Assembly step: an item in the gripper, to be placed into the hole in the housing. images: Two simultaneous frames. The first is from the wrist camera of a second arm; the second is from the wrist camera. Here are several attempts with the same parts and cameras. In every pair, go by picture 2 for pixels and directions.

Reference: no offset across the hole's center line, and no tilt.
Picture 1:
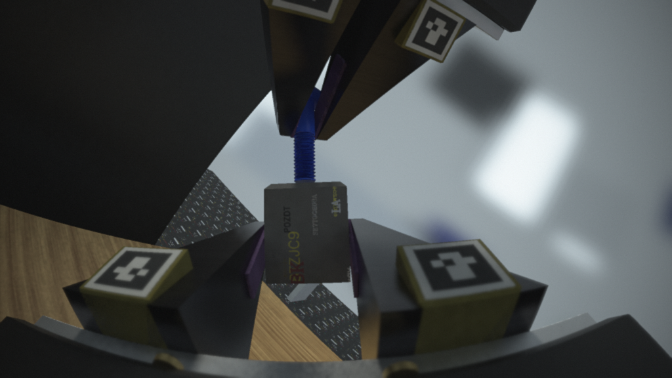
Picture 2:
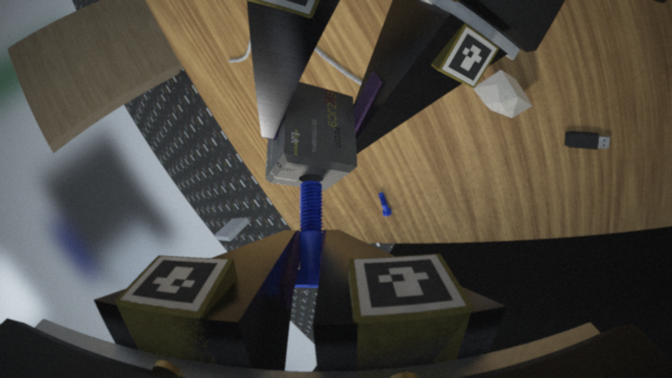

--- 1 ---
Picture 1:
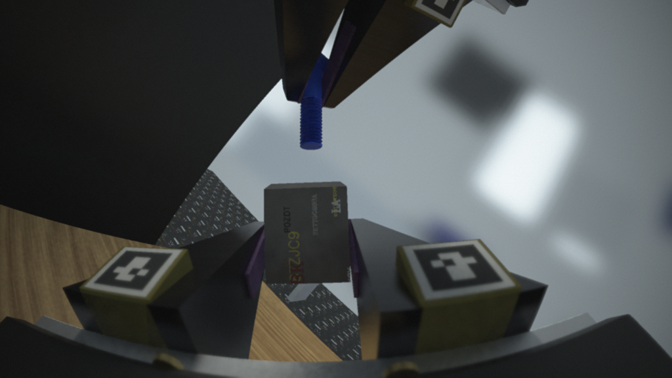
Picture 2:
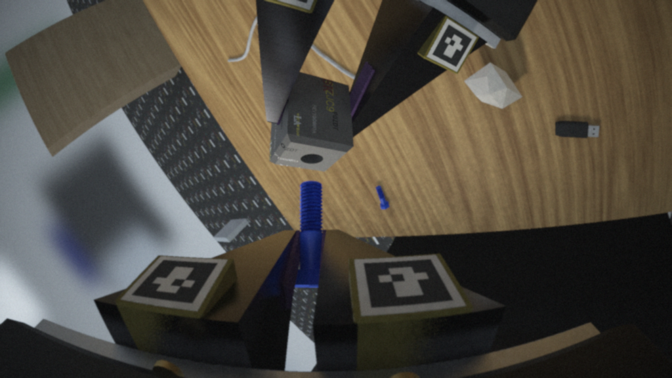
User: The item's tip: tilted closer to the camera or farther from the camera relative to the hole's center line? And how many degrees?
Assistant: 0°
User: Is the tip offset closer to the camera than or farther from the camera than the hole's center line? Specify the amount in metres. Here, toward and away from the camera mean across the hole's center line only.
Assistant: Closer, 0.007 m
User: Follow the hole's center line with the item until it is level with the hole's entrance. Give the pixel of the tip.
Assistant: (310, 151)

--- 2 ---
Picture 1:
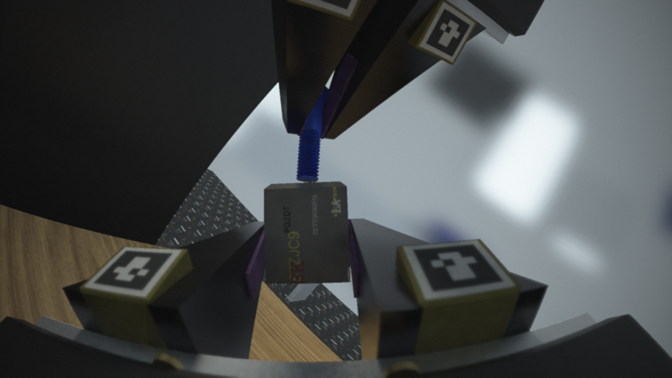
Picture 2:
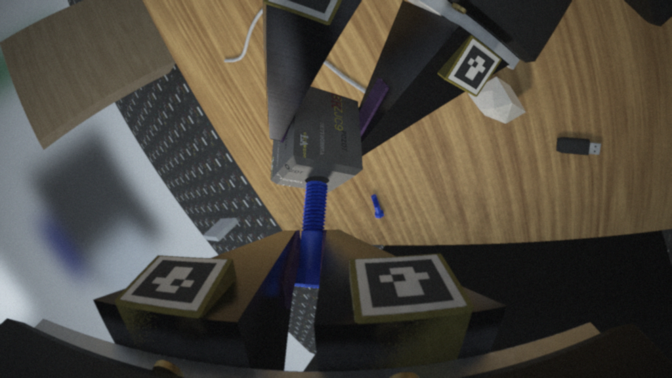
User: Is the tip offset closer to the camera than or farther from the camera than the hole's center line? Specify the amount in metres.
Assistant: Closer, 0.002 m
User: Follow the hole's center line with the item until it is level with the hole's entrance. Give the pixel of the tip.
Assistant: (317, 178)

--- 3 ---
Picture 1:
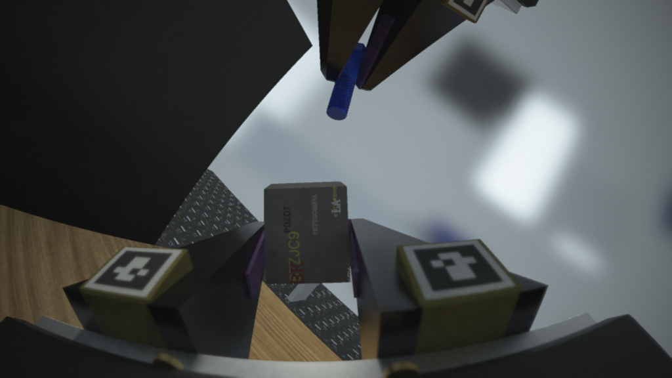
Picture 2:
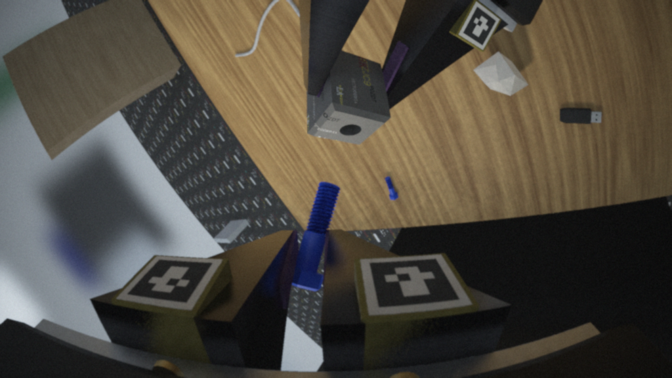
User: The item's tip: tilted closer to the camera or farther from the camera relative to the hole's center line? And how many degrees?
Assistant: Closer, 4°
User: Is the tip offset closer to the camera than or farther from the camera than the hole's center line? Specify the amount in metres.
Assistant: Closer, 0.008 m
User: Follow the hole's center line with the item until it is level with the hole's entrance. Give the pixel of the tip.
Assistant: (326, 121)
